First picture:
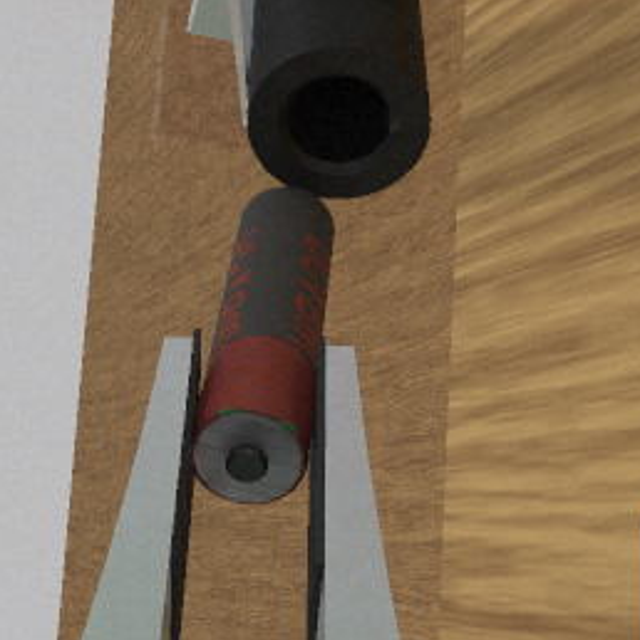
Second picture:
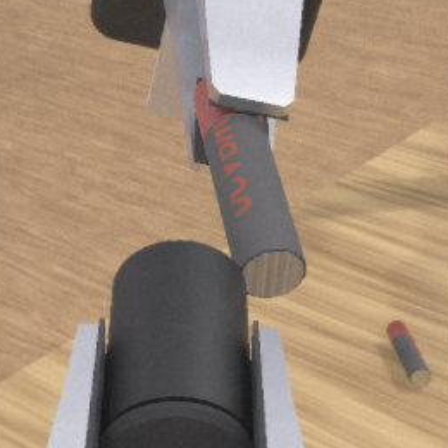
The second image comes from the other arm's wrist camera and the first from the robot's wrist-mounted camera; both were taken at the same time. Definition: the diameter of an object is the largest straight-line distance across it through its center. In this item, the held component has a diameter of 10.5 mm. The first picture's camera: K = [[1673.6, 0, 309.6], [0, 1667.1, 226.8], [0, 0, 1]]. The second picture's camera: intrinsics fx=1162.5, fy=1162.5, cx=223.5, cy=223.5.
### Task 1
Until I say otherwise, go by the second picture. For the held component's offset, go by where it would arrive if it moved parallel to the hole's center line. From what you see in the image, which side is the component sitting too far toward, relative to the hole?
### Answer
The right
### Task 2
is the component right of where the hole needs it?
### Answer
yes
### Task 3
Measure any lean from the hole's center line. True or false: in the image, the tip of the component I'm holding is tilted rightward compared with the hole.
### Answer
True
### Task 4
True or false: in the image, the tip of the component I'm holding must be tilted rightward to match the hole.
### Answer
False
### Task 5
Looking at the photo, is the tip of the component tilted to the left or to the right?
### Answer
To the right.
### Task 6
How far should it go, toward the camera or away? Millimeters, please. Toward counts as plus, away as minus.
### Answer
-1.4 mm
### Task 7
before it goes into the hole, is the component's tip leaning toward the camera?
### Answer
no
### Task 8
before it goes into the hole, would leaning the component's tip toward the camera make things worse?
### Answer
no
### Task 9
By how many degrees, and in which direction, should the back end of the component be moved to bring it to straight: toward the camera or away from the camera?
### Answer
7°, away from the camera
